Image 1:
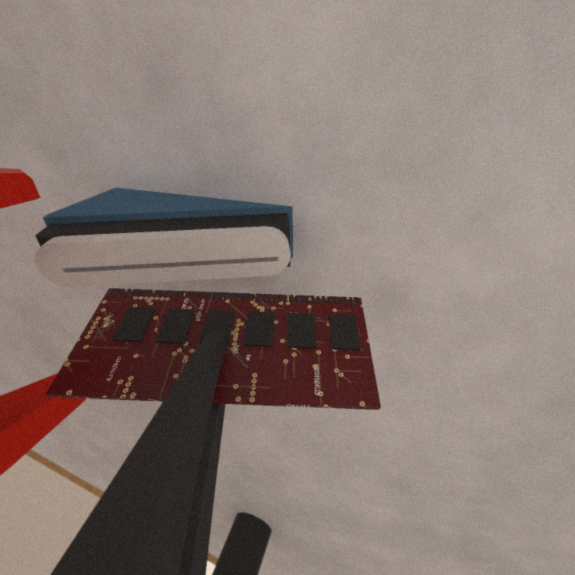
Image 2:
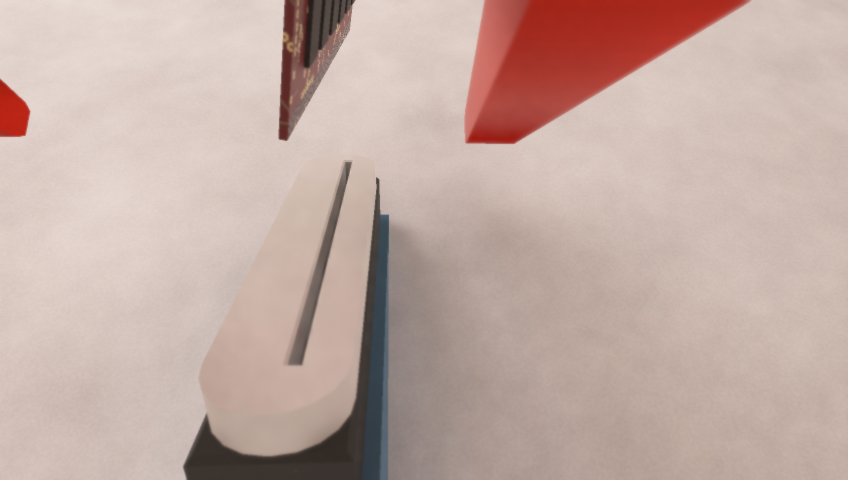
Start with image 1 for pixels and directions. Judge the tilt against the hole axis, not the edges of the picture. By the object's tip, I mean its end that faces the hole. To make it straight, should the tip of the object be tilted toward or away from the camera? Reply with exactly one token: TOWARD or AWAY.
AWAY
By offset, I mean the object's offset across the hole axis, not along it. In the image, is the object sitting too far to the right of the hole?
Yes
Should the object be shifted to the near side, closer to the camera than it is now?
No
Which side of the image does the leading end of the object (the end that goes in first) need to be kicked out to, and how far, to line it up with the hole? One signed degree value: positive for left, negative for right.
3°
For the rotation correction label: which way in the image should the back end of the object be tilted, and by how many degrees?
Right, 3°
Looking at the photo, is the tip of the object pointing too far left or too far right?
It's pointing too far right.
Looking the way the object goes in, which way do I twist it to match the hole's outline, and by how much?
Counterclockwise, 2°
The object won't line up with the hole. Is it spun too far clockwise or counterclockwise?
It's spun 2° too far clockwise.
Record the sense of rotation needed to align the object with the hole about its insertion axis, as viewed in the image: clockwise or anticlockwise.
anticlockwise
